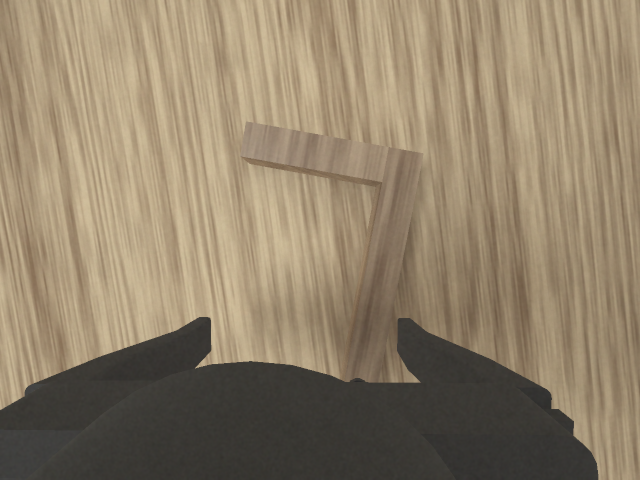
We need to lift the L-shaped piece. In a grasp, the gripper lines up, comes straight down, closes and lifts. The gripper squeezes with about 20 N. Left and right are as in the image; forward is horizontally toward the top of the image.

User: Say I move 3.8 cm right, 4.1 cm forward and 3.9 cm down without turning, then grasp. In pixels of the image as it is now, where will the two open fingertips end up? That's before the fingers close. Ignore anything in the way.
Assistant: (302, 238) and (453, 238)

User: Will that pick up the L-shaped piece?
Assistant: Yes.
